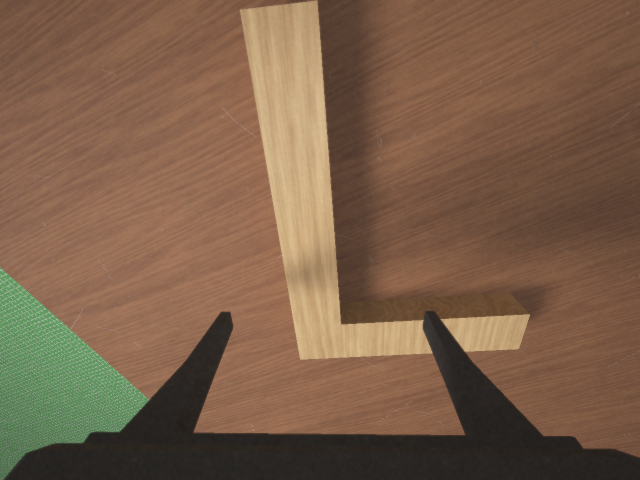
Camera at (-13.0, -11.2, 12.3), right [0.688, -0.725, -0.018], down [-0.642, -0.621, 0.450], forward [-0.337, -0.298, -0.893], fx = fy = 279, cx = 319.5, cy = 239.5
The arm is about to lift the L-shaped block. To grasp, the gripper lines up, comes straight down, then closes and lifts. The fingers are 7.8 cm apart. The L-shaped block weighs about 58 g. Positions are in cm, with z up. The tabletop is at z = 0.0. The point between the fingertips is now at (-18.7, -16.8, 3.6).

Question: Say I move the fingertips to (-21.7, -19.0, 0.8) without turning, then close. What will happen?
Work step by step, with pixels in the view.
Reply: Open fingertips: (247, 334) and (387, 334)
Their height above the table: 0.8 cm
Way in: a finger hits the L-shaped block at (396, 341).
Answer: A finger hits the L-shaped block on the way in.
